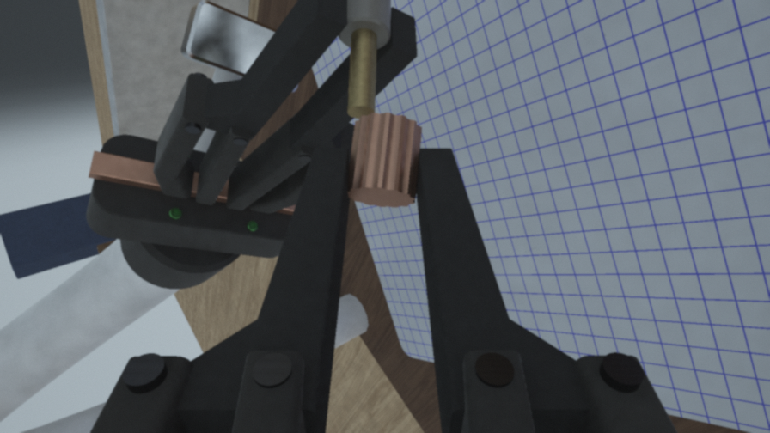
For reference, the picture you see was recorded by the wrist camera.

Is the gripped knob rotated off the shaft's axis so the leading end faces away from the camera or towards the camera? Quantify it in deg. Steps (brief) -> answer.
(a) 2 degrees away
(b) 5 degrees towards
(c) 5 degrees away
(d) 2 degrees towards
Leading end at (388, 127)
10 mm back along its center line: (383, 167)
If it were straight, that would be at (387, 167)
The difference has a component of 0.7 px away from the camera
At about 1.63 px/mm, that's 0.7 / 1.63 = 0.4 mm
Its rear end leans asin(0.4 / 10) = 2° that way, so its leading end points towards the camera
So: d
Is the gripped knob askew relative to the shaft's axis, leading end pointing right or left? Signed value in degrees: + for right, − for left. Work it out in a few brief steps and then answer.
Leading end at (388, 127)
10 mm back along its center line: (383, 167)
If it were straight, that would be at (387, 167)
The difference has a component of 3.8 px left
At about 4.36 px/mm, that's 3.8 / 4.36 = 0.9 mm
Its rear end leans asin(0.9 / 10) = 5° that way, so its leading end points right
So: 5
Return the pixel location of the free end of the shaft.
(361, 112)
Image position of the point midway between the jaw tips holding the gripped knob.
(383, 172)
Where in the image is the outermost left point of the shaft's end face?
(347, 112)
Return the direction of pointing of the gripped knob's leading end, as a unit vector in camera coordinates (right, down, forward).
[0.11, -0.96, 0.25]
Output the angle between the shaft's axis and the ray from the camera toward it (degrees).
62 degrees
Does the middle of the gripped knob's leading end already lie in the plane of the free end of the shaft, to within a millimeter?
No
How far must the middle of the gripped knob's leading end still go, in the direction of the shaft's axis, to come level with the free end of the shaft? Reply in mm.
3.8 mm
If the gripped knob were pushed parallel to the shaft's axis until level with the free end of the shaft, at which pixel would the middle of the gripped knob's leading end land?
(388, 113)
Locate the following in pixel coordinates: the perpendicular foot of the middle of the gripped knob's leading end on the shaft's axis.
(360, 127)
